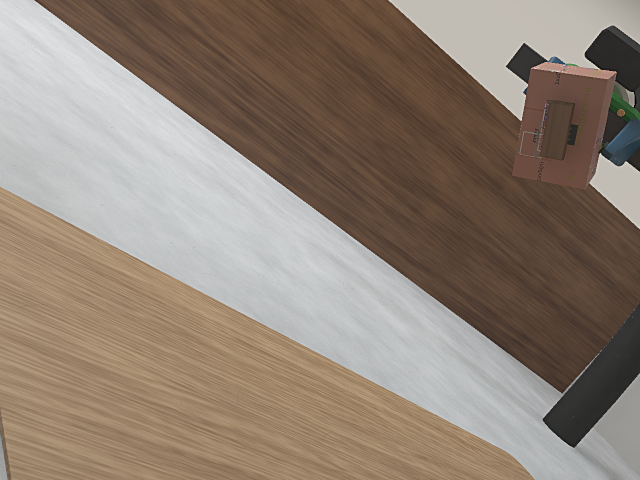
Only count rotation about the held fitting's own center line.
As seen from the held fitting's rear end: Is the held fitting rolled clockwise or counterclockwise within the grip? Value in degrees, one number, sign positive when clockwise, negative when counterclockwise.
28.7
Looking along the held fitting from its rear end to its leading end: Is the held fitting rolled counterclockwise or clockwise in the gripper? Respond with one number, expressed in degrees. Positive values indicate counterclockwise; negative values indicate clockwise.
-28.7
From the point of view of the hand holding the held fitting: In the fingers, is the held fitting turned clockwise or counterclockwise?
clockwise
